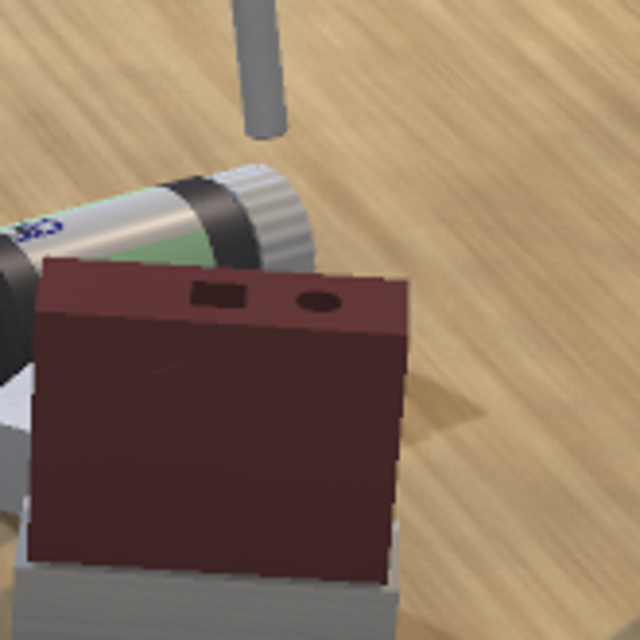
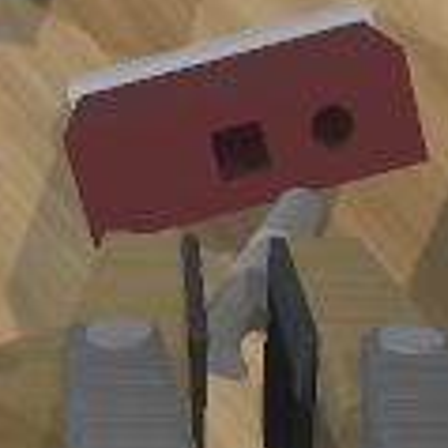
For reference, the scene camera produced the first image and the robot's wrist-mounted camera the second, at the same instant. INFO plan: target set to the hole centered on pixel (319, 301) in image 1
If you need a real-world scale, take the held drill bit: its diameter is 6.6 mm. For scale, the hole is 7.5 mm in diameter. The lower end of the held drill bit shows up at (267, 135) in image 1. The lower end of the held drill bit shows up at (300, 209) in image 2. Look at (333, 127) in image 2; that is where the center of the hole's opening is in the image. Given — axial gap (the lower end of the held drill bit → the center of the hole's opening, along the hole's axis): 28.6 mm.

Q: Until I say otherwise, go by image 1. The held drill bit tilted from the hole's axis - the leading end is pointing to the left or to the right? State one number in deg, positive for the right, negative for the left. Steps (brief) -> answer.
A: Leading end at (267, 135)
10 mm back along its center line: (260, 69)
If it were straight, that would be at (271, 71)
The difference has a component of 11.4 px to the left
At about 6.64 px/mm, that's 11.4 / 6.64 = 1.7 mm
Its back end leans asin(1.7 / 10) = 10° that way, so its leading end points to the right
Answer: 10
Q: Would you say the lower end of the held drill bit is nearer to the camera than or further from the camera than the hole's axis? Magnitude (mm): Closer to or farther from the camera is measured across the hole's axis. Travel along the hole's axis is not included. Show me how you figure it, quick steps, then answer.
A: Image 1: leading end at (267, 135), hole at (319, 301)
Image 2: leading end at (300, 209), hole at (333, 127)
Let g be the gap along the axis, d the offset away from image 1's camera, and s the offset to the right in image 1
s ≈ -9.8 mm
In image 1 it looks 24.0 mm out along the axis: 0.9 g + 0.43 d = 24.0
In image 2 it looks 7.0 mm out along the axis: 0.23 g - 0.91 d + 0.35 s = 7.0
Solving: g = 28.7 mm, d = -4.2 mm
Answer: Nearer, 4.2 mm
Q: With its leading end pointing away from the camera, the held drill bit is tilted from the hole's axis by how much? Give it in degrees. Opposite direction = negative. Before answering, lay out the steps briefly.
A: Leading end at (267, 135)
10 mm back along its center line: (260, 69)
If it were straight, that would be at (271, 71)
The difference has a component of 3.4 px further from the camera
At about 2.62 px/mm, that's 3.4 / 2.62 = 1.3 mm
Its back end leans asin(1.3 / 10) = 7° that way, so its leading end points nearer to the camera
Answer: -7
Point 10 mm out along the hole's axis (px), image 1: (323, 241)
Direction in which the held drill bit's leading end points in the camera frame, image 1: [0.12, 0.87, 0.48]
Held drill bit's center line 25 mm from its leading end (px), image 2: (281, 241)
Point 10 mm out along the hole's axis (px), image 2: (341, 139)
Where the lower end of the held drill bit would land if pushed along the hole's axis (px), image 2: (282, 166)
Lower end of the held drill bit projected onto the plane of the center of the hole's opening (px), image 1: (255, 309)
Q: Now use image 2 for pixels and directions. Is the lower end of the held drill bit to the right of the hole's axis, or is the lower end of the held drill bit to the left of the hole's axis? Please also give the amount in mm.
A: Left, 8.3 mm
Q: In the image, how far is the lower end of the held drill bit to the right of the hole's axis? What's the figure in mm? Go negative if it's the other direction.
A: -8.3
